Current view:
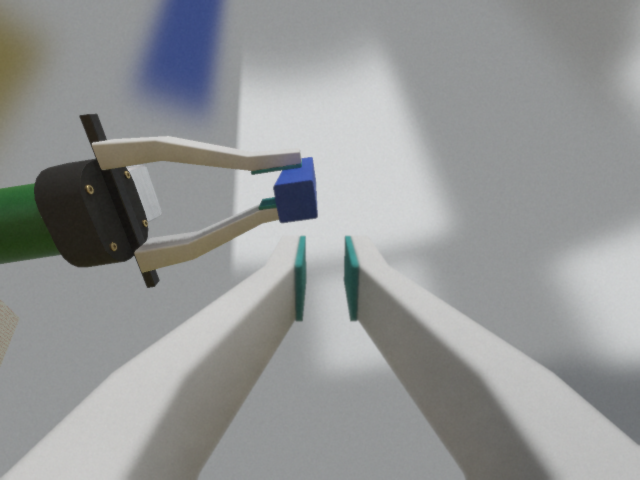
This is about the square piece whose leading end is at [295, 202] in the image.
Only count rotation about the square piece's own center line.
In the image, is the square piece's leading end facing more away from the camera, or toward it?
Toward

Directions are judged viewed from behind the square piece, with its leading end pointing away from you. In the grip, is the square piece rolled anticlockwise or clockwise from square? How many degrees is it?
0°
